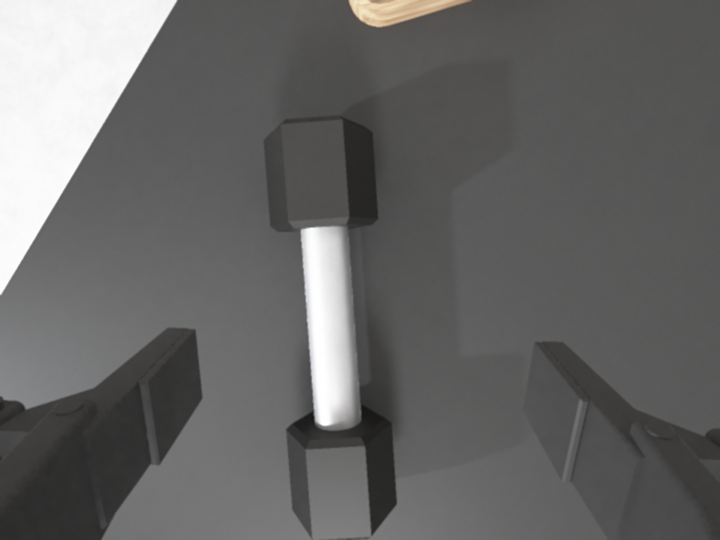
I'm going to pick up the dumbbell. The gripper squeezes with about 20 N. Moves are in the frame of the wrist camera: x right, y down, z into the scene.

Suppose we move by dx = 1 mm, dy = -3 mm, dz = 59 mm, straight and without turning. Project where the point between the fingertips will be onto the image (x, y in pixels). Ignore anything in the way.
(364, 330)

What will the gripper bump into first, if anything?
Nothing

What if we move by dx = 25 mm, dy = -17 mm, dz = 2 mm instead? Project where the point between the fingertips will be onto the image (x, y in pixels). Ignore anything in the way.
(449, 310)

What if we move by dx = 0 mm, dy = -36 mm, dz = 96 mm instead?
(361, 255)

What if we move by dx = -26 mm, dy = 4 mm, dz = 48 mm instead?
(296, 350)

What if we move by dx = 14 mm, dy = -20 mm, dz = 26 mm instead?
(401, 294)

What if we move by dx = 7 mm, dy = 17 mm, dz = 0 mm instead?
(388, 428)

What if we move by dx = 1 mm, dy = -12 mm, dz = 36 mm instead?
(364, 313)

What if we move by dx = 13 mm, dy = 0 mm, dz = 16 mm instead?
(402, 358)

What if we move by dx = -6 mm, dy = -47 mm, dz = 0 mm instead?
(340, 206)
